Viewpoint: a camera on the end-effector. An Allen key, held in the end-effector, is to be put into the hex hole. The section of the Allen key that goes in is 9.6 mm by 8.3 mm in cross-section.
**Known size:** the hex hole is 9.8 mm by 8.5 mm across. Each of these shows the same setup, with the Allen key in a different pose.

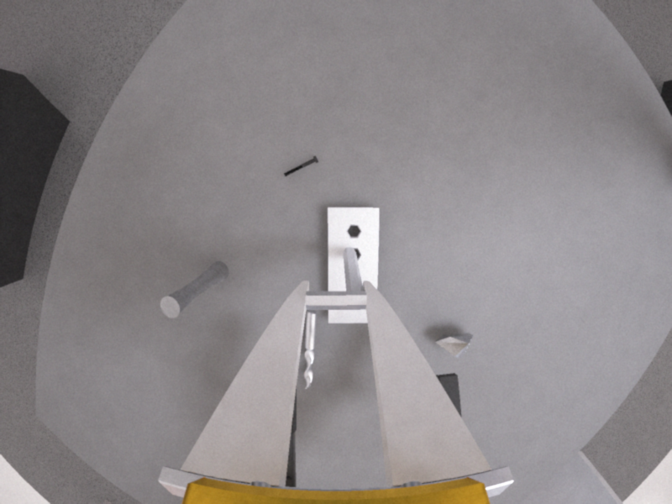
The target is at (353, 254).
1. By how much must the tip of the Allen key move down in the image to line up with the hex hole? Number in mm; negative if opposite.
2.0
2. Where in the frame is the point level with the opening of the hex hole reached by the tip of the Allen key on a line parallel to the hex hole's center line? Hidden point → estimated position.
(349, 252)
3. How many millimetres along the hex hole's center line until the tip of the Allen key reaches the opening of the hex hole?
Can't tell exactly from nearly end-on: roughly 0 to 19 mm. A look from the side would settle it.

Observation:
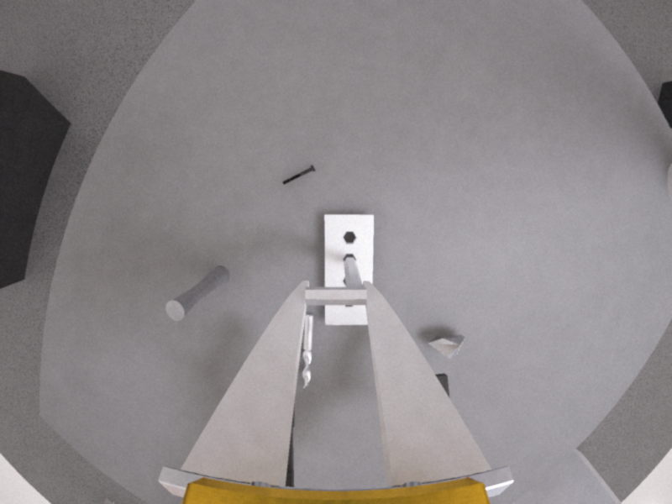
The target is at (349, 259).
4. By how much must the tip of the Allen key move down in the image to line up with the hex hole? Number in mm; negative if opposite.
0.0
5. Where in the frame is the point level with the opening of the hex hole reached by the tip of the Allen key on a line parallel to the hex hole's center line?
(349, 259)
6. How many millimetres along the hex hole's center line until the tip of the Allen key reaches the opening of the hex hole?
Can't tell exactly from nearly end-on: roughly 5 to 29 mm. A look from the side would settle it.

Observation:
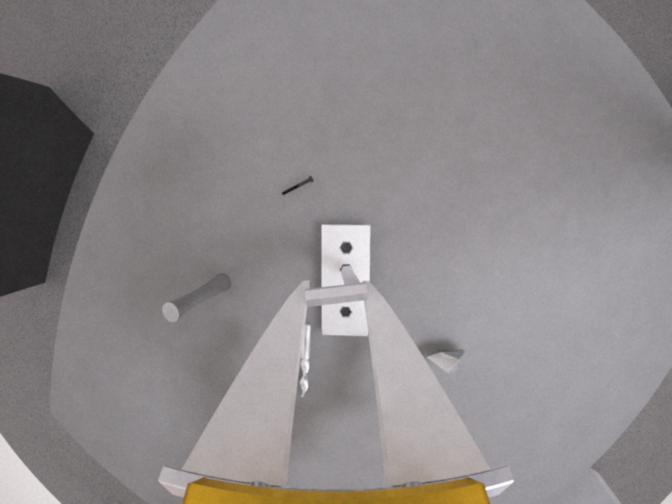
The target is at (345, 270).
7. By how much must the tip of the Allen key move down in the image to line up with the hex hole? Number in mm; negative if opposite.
0.9
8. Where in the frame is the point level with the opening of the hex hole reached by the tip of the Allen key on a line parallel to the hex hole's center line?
(347, 269)
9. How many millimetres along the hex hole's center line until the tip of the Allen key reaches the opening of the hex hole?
Can't tell exactly from nearly end-on: roughly 4 to 28 mm. A look from the side would settle it.

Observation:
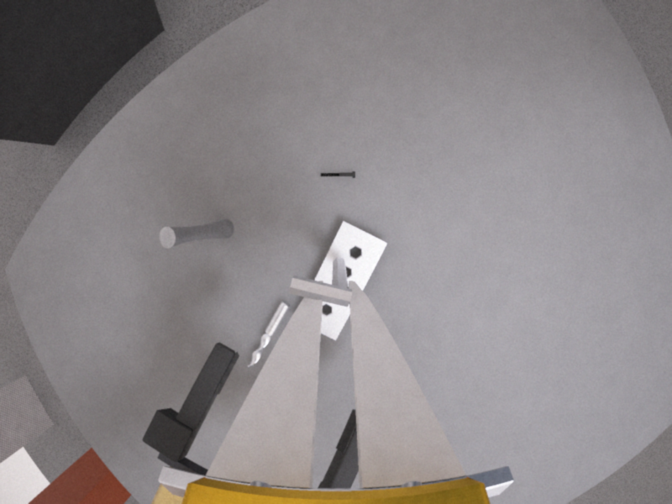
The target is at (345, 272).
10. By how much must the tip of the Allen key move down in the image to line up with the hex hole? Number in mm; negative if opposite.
8.9
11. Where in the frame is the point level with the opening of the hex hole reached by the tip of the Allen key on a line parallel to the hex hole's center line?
(340, 260)
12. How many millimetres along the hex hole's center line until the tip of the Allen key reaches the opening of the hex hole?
Can't tell exactly from nearly end-on: roughly 4 to 28 mm. A look from the side would settle it.

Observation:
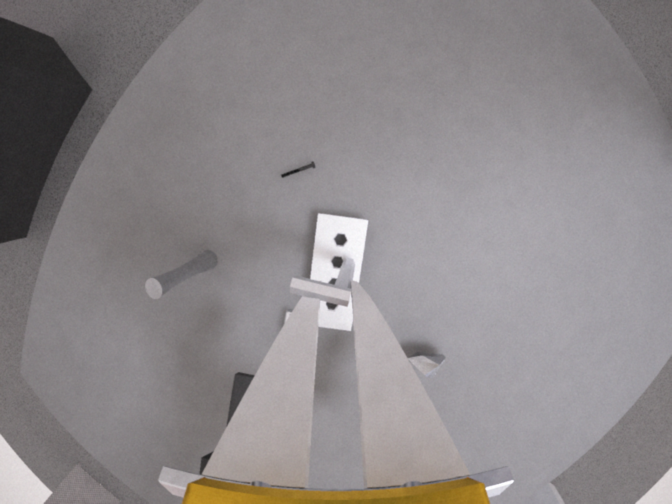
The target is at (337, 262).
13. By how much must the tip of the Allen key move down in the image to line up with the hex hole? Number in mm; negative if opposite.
0.4
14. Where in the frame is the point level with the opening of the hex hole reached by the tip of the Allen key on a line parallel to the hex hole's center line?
(349, 262)
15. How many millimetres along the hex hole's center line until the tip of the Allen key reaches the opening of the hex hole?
Can't tell exactly from nearly end-on: roughly 0 to 23 mm. A look from the side would settle it.

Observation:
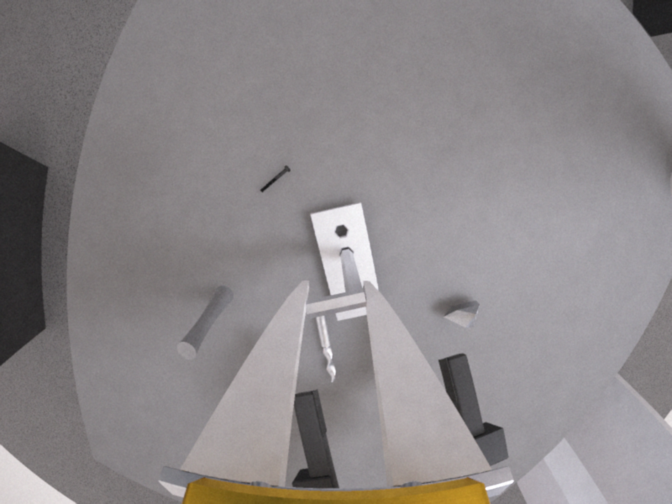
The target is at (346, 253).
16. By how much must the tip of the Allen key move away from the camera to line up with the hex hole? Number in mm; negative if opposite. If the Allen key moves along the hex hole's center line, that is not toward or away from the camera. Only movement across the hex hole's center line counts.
0.0
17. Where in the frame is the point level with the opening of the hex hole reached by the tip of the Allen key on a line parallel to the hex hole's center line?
(346, 253)
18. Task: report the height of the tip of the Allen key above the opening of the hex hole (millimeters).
3.2 mm
